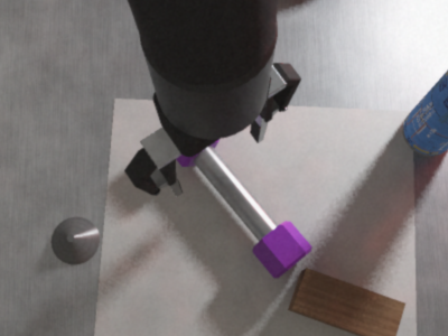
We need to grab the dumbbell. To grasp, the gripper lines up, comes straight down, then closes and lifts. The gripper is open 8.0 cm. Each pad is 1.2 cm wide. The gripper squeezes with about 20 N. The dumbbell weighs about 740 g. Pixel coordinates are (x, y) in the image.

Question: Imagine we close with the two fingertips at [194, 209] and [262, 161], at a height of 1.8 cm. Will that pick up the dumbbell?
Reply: Yes.
